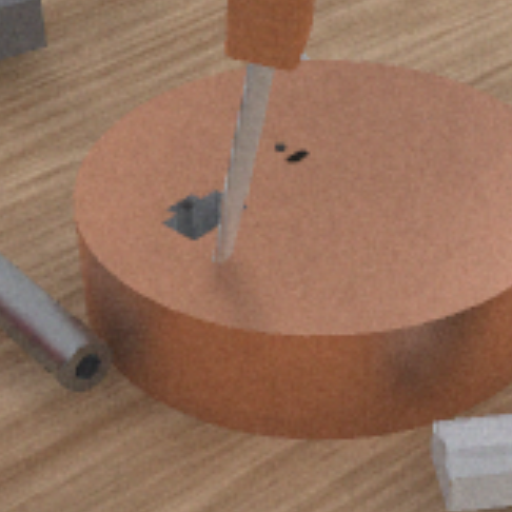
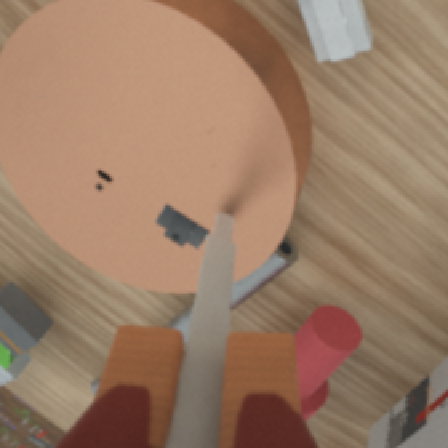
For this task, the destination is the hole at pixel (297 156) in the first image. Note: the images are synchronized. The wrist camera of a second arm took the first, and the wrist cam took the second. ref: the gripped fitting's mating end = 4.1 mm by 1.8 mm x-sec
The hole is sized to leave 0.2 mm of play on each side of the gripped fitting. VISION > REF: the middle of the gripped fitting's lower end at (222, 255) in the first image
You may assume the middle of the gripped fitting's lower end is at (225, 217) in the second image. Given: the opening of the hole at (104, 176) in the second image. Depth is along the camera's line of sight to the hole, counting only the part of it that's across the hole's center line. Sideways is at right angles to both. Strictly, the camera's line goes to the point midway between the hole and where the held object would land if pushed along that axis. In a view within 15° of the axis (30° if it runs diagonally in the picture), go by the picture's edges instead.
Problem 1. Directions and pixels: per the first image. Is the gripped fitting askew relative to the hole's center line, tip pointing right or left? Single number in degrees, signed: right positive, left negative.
-10

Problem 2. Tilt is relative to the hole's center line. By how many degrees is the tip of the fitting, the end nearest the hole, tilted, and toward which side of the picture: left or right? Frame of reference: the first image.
10° to the left

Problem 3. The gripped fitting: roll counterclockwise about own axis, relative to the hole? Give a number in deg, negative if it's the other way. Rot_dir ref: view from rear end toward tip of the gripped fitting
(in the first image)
+7

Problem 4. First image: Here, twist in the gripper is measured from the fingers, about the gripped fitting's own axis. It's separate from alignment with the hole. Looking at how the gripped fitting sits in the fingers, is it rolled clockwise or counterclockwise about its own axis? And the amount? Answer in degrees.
Clockwise, 22°

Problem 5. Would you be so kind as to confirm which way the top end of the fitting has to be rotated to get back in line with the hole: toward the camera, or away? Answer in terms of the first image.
Away

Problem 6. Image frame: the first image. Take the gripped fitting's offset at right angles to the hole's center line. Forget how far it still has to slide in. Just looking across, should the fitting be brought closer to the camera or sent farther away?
farther away

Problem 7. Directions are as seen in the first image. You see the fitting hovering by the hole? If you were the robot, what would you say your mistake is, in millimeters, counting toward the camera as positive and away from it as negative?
+28.3 mm
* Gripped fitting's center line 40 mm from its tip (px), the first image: (260, 71)
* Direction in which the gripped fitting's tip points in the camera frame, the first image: [-0.14, 0.56, 0.82]
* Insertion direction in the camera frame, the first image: [0.03, 0.79, 0.62]
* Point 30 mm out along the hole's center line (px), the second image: (37, 249)
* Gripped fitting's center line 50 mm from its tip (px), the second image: (207, 344)
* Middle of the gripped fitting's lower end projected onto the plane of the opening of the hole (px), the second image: (226, 215)
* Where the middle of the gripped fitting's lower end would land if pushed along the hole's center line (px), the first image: (222, 259)
